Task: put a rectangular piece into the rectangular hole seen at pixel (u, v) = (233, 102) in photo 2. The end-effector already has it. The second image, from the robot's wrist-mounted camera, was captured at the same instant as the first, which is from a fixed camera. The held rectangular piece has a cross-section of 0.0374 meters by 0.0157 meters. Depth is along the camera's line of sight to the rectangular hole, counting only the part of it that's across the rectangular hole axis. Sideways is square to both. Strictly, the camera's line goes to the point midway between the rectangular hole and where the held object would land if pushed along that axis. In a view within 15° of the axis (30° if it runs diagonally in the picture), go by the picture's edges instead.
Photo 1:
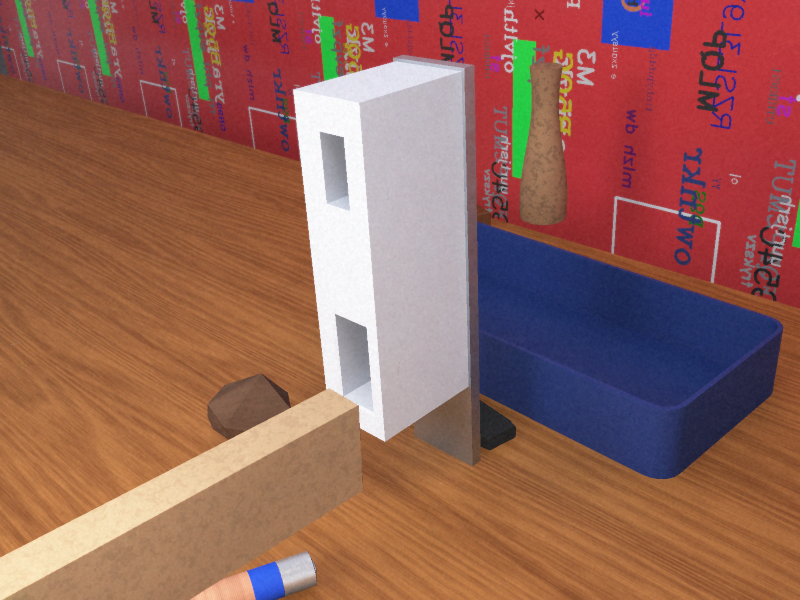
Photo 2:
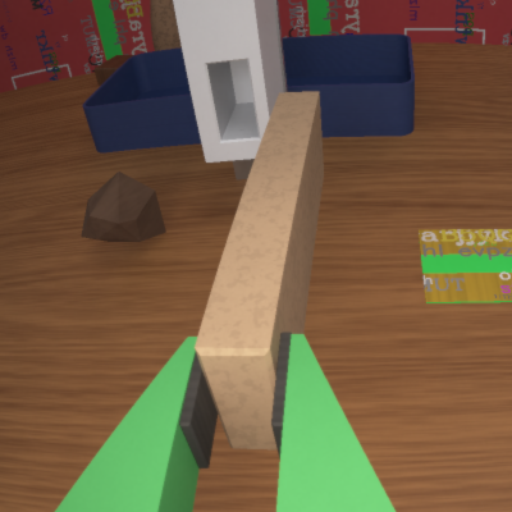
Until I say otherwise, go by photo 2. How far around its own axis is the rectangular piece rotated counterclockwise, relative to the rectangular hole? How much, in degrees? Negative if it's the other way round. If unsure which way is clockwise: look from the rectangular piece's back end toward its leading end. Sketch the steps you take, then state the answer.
Across its leading end, its midline runs from [286, 133] to [319, 132]
Matched to the rectangular hole, that would run from [286, 134] to [319, 132]
So it's rolled about 1° clockwise
So: -1

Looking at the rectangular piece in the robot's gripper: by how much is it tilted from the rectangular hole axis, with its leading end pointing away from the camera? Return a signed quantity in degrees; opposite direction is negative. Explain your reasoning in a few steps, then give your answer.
If it were straight, the rectangular piece would be seen about 28° from end-on
It's seen about 27° from end-on
Its back end leans 28 - 27 = 1° closer to the camera, so its leading end points farther from the camera
So: 1

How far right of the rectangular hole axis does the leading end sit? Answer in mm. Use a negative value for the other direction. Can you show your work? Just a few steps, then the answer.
Leading end at [302, 133], rectangular hole at [233, 102]
Gap along the axis ≈ 35.7 mm
Pushed straight in, it lands at [308, 97]
Its miss has a component of 71.0 px right
Scale that way ≈ 2.15 px/mm
Offset = 71.0 / 2.15 = 33.0 mm
So: 33.0

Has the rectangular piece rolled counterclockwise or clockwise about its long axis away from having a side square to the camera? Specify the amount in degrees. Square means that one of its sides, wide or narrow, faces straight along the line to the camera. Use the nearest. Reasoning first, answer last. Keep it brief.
Across its leading end, its midline runs from [286, 133] to [319, 132]
Square to the camera, that would run from [286, 129] to [318, 136]
So it's rolled about 16° counterclockwise
So: counterclockwise, 16°

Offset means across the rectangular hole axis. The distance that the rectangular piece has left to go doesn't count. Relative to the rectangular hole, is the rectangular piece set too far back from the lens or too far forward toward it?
Too far forward toward the lens, 12.7 mm.

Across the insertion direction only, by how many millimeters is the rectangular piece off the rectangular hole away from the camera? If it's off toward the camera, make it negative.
-12.7 mm
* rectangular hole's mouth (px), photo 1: [352, 364]
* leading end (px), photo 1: [348, 438]
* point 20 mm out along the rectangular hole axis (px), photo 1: [316, 385]
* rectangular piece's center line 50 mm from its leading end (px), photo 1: [234, 504]
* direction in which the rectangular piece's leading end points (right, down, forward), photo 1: [0.71, -0.33, 0.62]
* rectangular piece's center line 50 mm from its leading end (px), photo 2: [287, 199]
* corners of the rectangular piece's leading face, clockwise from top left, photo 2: [282, 94], [316, 92], [321, 170], [289, 170]
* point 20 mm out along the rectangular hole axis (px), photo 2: [224, 121]
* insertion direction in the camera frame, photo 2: [-0.02, -0.73, 0.68]
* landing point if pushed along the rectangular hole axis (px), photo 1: [415, 396]
